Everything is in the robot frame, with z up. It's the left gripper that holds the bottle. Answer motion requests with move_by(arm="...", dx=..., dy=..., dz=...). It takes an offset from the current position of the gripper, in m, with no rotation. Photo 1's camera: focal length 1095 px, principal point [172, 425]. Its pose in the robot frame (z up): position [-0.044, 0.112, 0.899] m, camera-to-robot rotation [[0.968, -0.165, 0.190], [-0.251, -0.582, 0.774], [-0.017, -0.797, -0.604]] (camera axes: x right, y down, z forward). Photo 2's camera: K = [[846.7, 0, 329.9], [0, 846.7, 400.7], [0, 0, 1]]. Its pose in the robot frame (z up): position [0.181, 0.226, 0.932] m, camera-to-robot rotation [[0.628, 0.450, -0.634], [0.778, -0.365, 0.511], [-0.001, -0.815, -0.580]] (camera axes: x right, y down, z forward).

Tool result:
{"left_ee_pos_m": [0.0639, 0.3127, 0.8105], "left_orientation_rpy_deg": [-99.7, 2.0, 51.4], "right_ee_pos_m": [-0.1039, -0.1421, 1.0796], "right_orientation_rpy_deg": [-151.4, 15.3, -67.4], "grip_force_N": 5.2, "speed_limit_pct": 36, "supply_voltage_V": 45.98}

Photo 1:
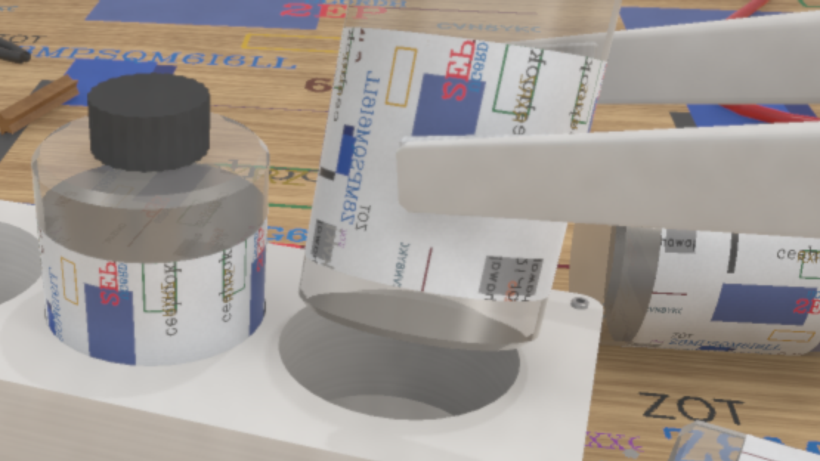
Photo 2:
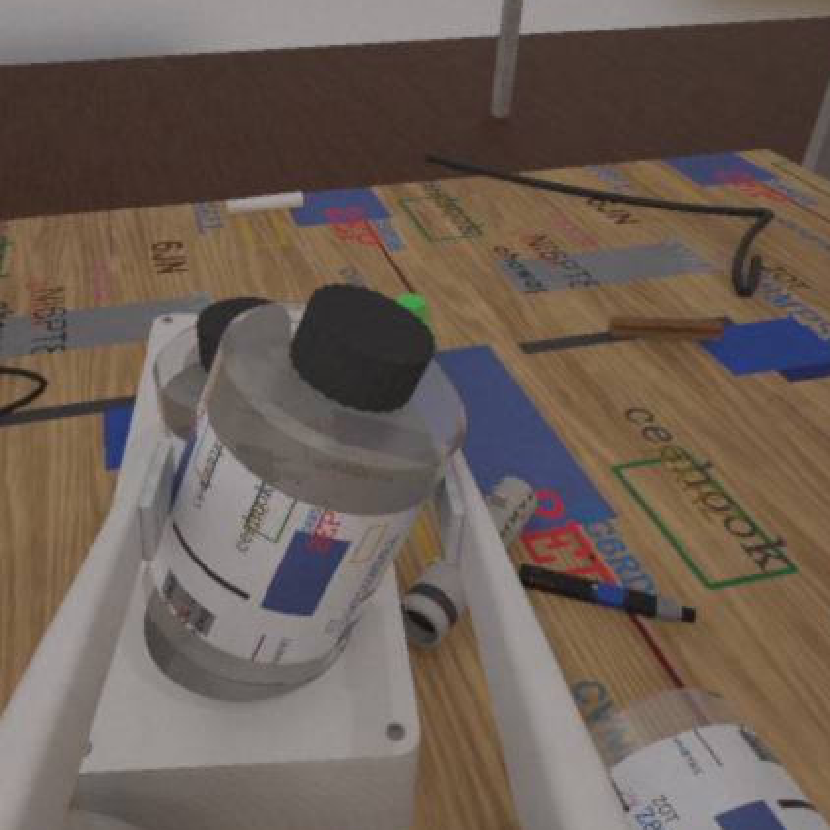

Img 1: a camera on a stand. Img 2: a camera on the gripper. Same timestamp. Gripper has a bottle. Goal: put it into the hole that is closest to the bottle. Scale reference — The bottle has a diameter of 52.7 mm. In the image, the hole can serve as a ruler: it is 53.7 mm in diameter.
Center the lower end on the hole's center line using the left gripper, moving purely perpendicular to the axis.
move_by(arm="left", dx=-0.0023, dy=0.0019, dz=0.0000)
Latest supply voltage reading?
45.98 V
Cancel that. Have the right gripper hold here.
move_by(arm="right", dx=0.0000, dy=0.0000, dz=0.0000)
